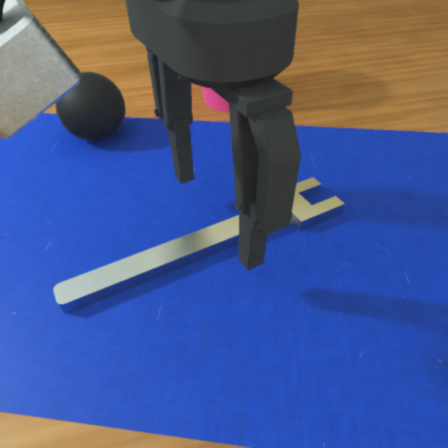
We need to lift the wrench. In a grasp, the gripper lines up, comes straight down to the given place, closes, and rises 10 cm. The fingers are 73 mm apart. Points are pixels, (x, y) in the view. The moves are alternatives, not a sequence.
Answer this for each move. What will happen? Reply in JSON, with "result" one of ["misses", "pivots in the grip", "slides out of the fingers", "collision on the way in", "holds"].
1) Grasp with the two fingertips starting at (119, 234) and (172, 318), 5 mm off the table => {"result": "holds"}
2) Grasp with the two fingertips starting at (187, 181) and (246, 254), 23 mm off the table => {"result": "misses"}
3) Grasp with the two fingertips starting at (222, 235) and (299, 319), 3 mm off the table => {"result": "collision on the way in"}
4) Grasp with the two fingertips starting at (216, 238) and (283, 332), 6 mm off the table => {"result": "collision on the way in"}
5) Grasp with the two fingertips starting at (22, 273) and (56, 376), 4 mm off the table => {"result": "misses"}
